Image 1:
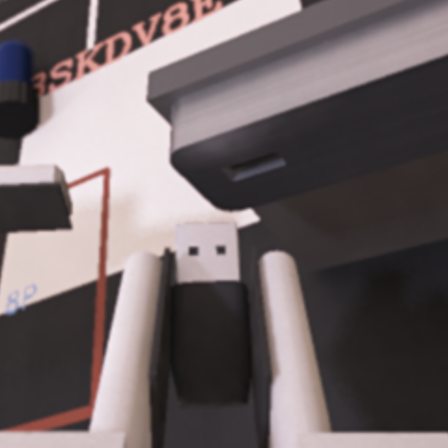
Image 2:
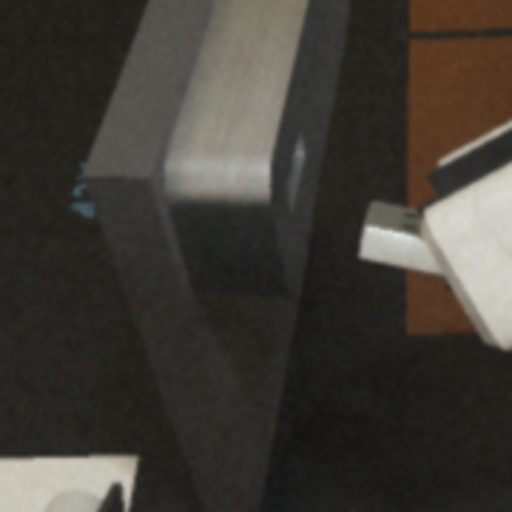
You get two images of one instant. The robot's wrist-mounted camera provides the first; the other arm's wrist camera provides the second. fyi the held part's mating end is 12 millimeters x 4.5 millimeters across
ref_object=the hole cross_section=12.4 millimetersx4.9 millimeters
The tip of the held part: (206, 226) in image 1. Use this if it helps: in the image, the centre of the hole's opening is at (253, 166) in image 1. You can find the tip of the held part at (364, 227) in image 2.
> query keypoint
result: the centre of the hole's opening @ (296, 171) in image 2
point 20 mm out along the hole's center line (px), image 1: (257, 255)
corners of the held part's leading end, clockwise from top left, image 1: (175, 223), (236, 221), (235, 228), (176, 230)
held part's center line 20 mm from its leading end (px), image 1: (210, 329)
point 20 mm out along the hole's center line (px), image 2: (438, 175)
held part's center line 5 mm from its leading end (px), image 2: (401, 235)
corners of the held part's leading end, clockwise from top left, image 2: (371, 199), (365, 229), (357, 258), (364, 226)
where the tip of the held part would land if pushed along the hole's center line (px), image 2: (283, 225)
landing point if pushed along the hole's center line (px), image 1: (206, 180)
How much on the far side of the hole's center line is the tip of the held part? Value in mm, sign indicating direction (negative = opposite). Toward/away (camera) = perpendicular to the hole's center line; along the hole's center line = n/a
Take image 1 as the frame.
5
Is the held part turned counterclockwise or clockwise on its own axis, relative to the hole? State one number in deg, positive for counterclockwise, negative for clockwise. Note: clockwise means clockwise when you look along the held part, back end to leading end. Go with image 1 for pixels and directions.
-30
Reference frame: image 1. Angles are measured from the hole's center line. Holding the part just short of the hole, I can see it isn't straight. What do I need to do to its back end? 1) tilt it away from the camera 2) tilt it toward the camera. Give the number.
2
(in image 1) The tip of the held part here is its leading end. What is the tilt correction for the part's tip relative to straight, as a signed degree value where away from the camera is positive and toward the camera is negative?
+12°
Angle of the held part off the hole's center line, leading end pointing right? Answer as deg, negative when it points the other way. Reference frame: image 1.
-2
